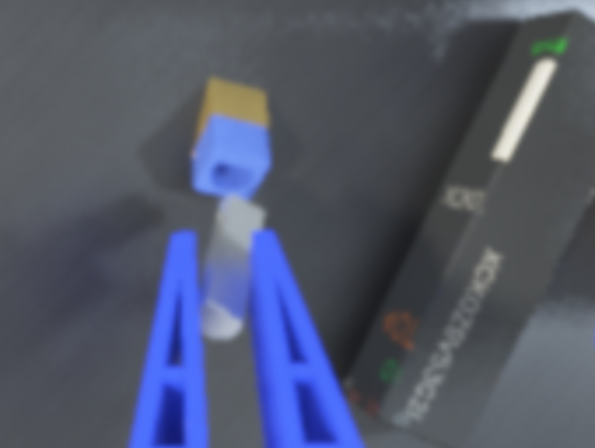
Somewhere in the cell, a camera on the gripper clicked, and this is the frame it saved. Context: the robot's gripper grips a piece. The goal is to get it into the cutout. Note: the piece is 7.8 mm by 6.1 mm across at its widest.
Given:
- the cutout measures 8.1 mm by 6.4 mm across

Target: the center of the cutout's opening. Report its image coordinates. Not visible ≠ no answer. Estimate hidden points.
(231, 175)
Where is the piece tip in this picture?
(241, 210)
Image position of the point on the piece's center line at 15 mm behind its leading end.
(230, 263)
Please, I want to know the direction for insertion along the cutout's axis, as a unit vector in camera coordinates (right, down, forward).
[-0.01, -0.79, 0.61]
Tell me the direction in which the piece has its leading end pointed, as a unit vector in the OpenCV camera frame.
[0.18, -0.63, 0.76]
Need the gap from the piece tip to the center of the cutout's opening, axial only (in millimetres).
8.1
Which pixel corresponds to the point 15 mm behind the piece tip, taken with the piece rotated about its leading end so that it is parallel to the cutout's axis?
(247, 278)
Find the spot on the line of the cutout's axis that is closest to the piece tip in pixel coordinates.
(234, 208)
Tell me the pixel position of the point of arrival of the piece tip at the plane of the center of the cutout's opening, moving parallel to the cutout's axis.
(239, 176)
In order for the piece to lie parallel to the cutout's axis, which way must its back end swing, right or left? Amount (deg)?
10° right
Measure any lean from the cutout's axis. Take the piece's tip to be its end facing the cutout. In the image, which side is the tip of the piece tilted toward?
Right
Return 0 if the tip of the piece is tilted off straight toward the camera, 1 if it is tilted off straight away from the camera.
1
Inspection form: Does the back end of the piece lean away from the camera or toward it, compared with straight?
The back end leans 13° toward the camera.
